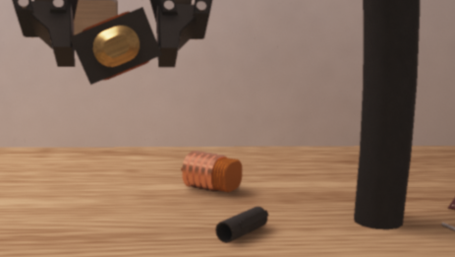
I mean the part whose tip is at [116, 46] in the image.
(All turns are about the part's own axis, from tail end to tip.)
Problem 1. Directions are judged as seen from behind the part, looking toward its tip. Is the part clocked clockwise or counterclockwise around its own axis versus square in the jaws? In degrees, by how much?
clockwise, 22°
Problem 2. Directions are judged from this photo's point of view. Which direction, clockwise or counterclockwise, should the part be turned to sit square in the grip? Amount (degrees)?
clockwise, 22°
